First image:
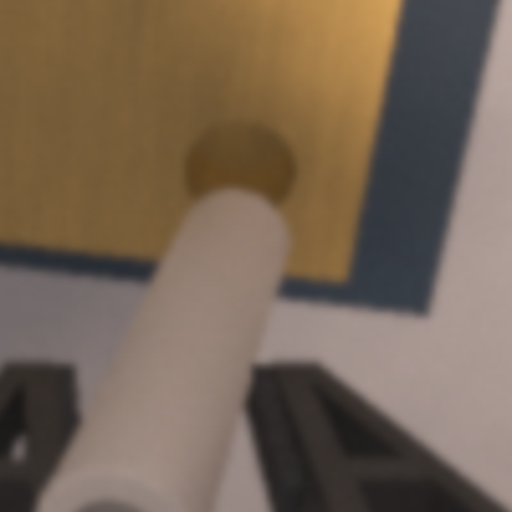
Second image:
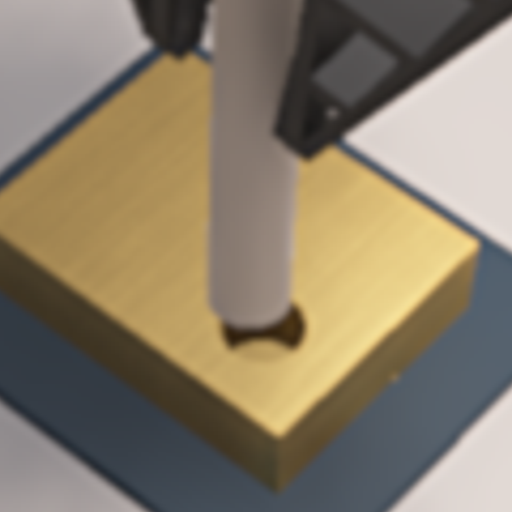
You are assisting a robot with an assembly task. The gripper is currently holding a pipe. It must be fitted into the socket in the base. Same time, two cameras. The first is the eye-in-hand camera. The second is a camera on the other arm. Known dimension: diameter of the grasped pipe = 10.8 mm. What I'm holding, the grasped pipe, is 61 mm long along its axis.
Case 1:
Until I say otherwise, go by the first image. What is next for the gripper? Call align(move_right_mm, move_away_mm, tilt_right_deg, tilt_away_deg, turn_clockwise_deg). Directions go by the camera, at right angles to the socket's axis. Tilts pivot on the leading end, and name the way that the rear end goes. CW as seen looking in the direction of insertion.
align(0.2, -3.1, 6, 11, 0)
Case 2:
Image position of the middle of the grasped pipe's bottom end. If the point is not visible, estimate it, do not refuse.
(233, 241)
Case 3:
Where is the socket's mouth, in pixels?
(239, 171)
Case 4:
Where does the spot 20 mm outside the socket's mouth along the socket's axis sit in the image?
(234, 269)
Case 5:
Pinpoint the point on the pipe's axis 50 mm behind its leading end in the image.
(144, 467)
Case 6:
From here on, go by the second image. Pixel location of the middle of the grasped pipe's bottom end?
(248, 299)
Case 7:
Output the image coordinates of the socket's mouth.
(263, 326)
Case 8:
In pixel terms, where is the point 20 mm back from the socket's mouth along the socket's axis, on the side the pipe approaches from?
(265, 232)
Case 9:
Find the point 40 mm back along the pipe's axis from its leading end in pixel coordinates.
(258, 37)
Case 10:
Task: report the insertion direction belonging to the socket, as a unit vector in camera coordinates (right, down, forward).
[-0.03, 0.54, 0.84]
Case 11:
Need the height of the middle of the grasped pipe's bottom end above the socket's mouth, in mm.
9.3 mm
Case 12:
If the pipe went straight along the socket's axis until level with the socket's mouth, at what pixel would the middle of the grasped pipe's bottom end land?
(248, 341)
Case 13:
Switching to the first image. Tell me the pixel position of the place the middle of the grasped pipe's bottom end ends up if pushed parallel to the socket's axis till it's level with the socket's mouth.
(236, 197)
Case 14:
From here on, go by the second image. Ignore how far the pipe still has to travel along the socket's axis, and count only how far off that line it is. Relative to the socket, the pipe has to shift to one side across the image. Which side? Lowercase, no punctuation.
right
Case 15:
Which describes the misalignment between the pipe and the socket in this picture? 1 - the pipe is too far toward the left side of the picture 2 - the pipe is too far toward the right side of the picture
1
